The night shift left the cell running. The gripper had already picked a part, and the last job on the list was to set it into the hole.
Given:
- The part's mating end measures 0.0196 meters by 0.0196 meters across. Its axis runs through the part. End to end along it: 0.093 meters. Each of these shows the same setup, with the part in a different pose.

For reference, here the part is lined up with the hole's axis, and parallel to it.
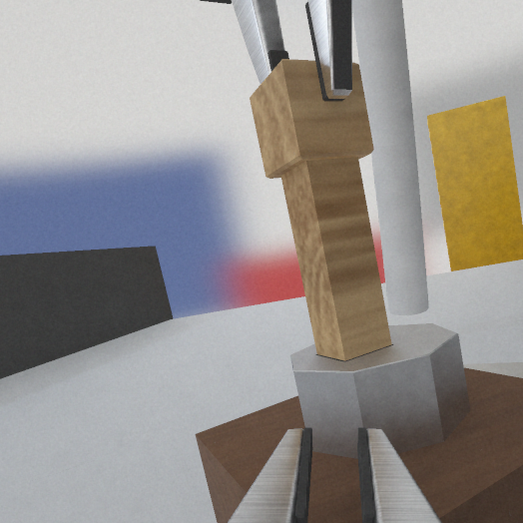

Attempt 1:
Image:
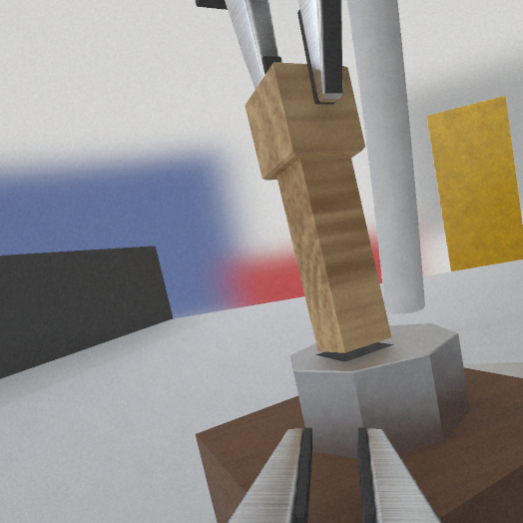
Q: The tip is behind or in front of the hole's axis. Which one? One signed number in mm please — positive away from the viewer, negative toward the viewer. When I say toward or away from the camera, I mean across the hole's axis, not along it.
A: 0.3

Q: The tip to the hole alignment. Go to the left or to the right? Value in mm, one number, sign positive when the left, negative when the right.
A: 0.4
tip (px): [354, 344]
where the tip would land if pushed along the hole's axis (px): [354, 349]

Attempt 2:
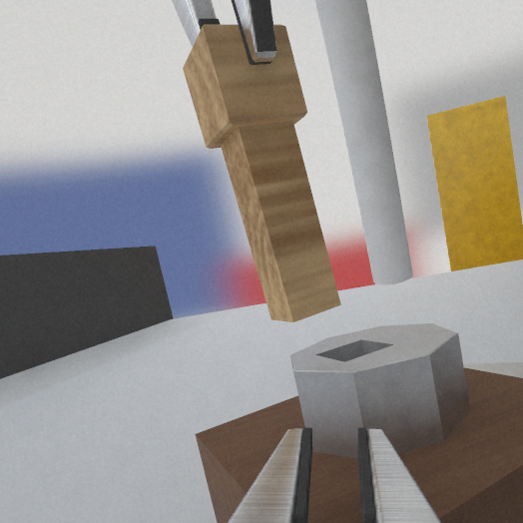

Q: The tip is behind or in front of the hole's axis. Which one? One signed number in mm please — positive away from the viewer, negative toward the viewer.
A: 6.4

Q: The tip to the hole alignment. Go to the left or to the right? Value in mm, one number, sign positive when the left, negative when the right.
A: -14.5
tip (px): [305, 312]
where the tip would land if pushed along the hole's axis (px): [313, 353]

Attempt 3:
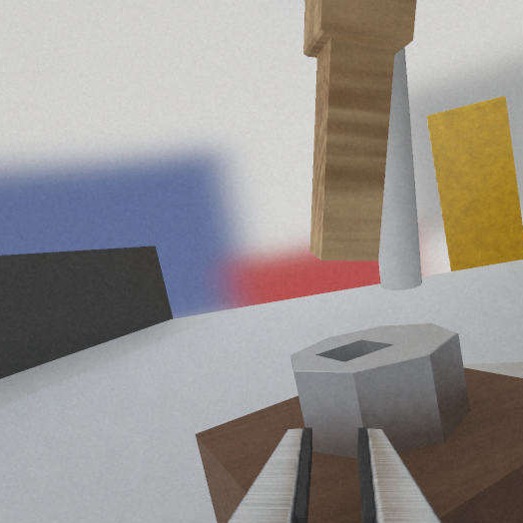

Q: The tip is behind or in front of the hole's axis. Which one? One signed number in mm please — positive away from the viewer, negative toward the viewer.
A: 1.3

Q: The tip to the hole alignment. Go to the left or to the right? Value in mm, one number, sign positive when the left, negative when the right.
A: 2.4
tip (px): [342, 256]
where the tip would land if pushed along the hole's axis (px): [360, 347]

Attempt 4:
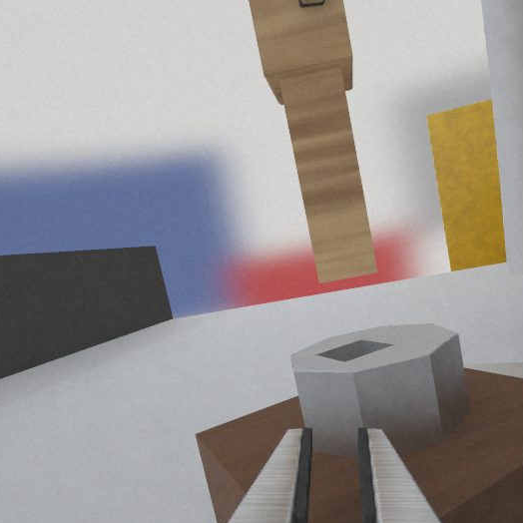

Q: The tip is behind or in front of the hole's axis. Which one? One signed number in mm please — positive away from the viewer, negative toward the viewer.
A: 0.6

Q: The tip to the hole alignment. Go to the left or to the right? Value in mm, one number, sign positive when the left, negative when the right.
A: 3.2
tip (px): [348, 275]
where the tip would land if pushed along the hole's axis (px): [362, 347]

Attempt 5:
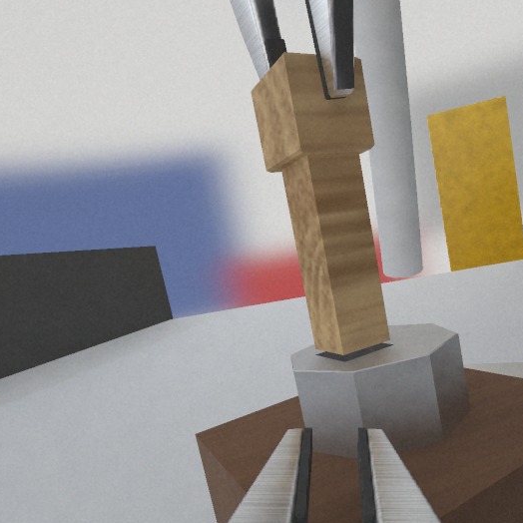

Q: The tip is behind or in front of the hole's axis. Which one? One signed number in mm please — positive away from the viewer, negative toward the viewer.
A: 0.4

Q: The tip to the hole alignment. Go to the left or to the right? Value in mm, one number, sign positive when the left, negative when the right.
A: -0.2
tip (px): [352, 344]
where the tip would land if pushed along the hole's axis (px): [353, 349]

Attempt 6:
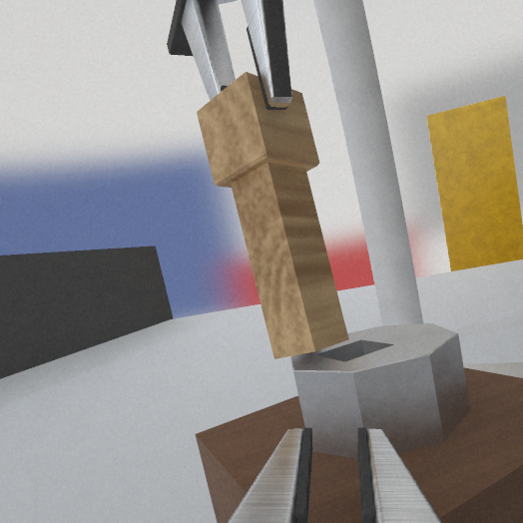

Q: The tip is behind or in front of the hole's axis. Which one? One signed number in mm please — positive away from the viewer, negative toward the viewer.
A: 1.5

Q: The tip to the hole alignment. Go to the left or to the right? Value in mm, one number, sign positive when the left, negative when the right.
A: -14.6
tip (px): [312, 349]
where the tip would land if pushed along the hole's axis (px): [313, 356]
